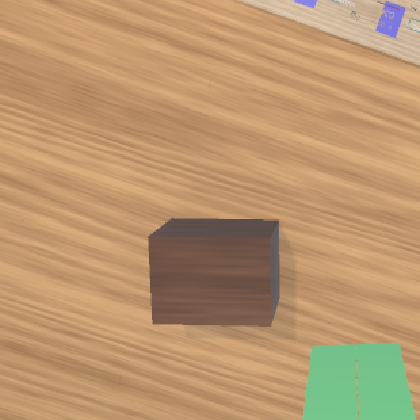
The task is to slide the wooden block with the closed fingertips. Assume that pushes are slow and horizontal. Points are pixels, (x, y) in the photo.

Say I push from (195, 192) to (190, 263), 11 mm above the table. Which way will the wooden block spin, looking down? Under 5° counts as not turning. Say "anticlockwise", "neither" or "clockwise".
anticlockwise
